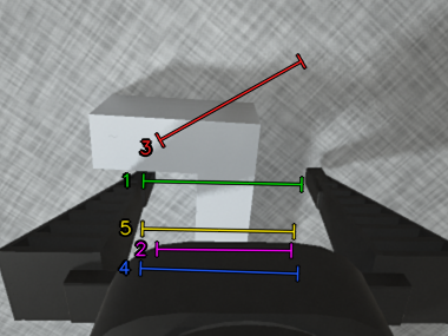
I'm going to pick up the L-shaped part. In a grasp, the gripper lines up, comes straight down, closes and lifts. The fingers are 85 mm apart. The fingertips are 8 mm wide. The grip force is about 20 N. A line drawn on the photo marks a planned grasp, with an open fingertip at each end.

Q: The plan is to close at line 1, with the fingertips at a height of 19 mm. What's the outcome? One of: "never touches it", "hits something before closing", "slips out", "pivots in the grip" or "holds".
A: holds
